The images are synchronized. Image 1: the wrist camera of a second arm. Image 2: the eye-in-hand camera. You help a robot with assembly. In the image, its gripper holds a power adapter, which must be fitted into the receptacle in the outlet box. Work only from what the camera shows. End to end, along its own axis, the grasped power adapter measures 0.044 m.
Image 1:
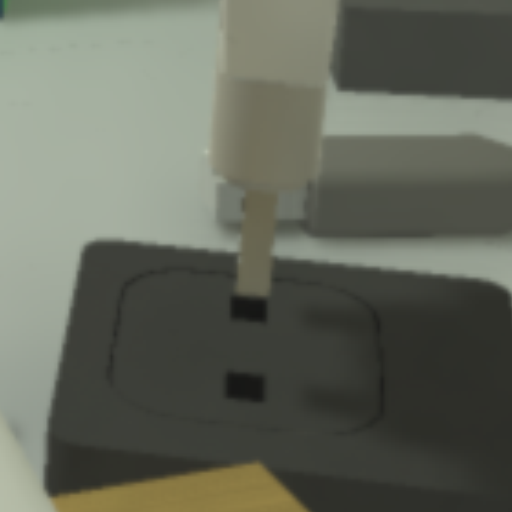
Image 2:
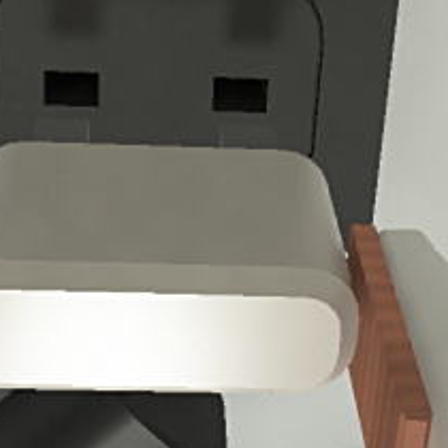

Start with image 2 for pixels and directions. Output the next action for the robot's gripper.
It's lined up and straight, so push it straight in.
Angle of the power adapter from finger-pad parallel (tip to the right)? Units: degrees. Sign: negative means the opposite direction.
0
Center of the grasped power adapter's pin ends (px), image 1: (254, 249)
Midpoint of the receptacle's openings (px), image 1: (246, 346)
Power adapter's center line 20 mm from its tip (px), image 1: (266, 105)
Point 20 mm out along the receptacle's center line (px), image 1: (258, 205)
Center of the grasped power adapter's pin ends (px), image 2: (155, 135)
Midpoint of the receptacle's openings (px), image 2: (156, 92)
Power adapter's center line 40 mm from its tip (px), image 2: (149, 315)
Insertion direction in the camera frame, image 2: [-0.05, -0.42, 0.91]
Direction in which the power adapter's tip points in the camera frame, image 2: [-0.06, -0.41, 0.91]
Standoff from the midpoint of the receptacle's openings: 14 mm
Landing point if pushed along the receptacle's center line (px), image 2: (156, 92)
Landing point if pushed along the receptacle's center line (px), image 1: (246, 346)
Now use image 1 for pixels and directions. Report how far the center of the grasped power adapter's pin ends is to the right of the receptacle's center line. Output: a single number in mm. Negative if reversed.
0
